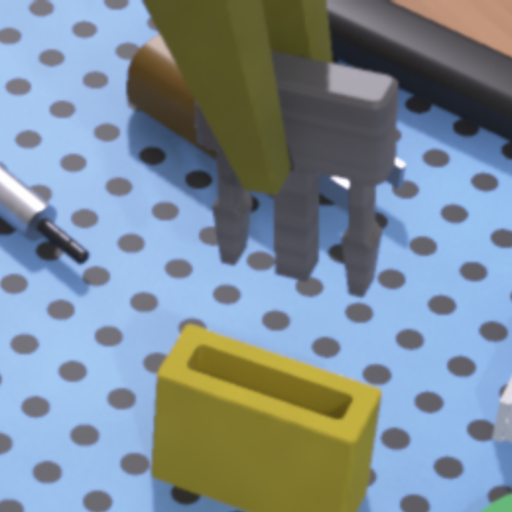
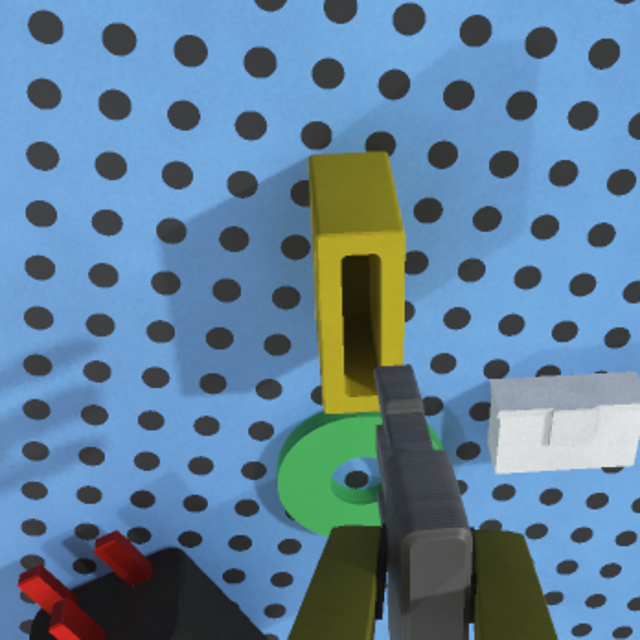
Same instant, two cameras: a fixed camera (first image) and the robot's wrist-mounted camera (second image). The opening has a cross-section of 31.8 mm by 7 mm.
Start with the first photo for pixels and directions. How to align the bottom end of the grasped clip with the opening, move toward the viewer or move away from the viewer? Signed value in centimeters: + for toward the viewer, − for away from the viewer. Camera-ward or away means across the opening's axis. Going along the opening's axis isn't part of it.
0.23

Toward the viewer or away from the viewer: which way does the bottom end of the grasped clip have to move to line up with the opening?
toward

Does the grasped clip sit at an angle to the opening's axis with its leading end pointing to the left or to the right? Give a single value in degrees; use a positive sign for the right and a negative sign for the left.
5

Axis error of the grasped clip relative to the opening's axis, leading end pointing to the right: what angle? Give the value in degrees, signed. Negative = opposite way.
5

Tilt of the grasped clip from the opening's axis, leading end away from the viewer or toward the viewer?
toward

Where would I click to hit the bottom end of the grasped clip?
x=296, y=269

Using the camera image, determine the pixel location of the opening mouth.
x=269, y=381

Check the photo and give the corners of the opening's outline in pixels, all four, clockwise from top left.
x=198, y=342, x=355, y=396, x=341, y=421, x=184, y=367

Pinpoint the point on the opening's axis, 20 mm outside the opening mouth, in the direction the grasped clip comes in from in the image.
x=277, y=307

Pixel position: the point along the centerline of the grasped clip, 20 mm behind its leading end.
x=295, y=184

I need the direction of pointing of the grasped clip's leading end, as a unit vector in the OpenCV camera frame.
[0.10, 0.69, 0.72]

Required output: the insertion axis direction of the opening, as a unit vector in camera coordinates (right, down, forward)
[0.02, 0.64, 0.77]

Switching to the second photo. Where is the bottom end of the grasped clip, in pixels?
x=394, y=436

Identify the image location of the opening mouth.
x=362, y=329

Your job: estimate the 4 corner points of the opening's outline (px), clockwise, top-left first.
x=340, y=255, x=381, y=253, x=381, y=395, x=345, y=397

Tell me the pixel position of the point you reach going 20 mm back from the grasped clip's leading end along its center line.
x=410, y=513

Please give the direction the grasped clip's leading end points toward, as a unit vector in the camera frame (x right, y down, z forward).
[-0.12, -0.55, 0.82]

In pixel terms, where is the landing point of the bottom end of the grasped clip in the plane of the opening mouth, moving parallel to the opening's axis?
x=378, y=336

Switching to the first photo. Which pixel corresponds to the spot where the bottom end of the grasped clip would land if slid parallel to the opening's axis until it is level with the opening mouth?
x=285, y=374

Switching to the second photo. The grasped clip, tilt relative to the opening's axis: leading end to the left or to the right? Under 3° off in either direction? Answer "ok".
ok

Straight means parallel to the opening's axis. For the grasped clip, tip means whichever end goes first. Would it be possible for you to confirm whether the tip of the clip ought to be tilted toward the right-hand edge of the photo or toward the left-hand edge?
It ought to be tilted toward the right-hand edge.
